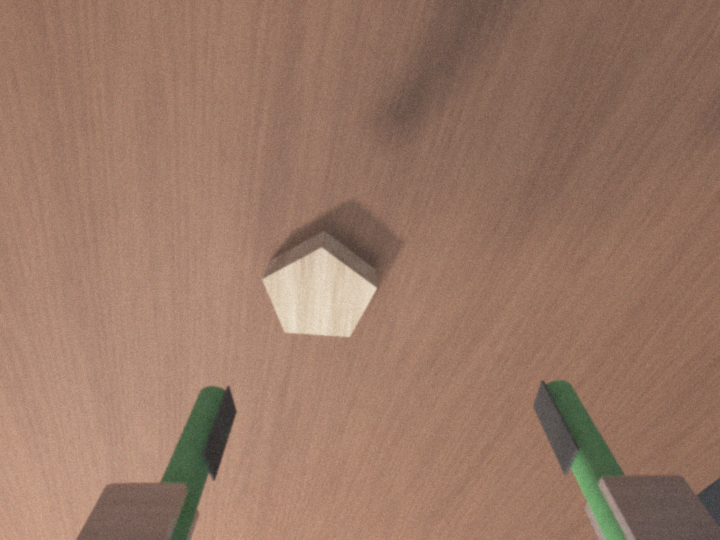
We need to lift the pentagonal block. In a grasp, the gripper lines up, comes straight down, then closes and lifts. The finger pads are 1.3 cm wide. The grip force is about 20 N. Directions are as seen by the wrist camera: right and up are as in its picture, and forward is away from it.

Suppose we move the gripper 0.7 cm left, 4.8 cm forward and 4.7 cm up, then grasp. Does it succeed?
Yes.

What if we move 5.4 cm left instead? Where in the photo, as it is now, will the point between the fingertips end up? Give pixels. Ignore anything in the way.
[224, 396]

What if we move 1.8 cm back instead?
[388, 416]

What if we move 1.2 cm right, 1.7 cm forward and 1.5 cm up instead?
[412, 340]

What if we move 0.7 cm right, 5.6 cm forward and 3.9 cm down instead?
[392, 439]

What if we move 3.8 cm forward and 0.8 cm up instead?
[379, 349]

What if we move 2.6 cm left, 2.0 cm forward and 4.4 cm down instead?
[314, 492]

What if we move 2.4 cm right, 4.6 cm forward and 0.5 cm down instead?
[430, 374]
